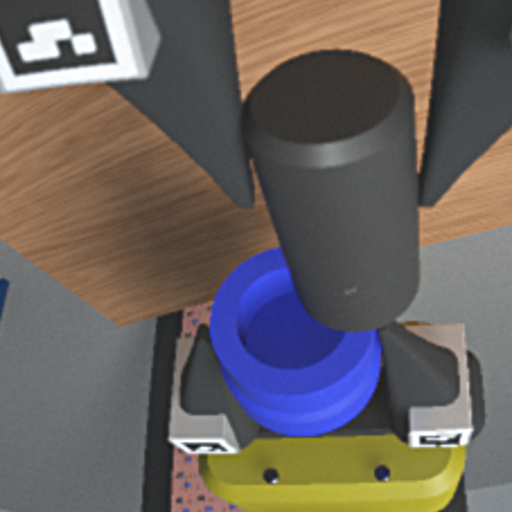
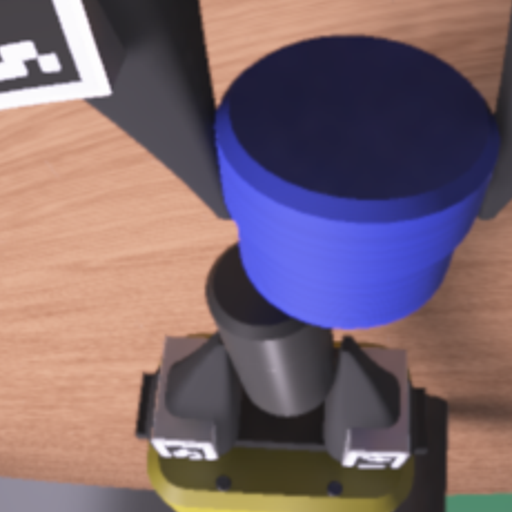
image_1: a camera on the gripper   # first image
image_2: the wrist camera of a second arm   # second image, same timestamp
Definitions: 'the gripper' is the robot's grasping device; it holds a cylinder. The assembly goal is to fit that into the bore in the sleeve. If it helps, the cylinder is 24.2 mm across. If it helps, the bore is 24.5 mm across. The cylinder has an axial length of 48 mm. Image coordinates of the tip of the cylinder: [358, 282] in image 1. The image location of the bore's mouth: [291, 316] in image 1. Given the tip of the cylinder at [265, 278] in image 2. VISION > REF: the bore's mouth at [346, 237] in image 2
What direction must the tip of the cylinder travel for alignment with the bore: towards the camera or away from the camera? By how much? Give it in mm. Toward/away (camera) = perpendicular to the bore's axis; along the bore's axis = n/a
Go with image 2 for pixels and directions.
1 mm towards
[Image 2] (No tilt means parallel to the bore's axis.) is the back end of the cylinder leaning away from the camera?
yes
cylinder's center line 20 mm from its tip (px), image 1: [346, 218]
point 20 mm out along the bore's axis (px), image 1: [280, 271]
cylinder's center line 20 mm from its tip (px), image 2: [277, 325]
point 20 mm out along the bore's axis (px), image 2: [339, 300]
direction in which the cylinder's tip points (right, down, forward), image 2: [0.00, -0.43, -0.90]
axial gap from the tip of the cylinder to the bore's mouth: 14 mm
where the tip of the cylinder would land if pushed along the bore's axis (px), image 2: [261, 231]
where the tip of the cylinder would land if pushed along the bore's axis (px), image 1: [358, 313]
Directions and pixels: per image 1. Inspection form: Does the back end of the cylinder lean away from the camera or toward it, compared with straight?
The back end leans 4.7° away from the camera.
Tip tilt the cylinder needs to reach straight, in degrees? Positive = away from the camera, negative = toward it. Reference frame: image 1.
+4.7°
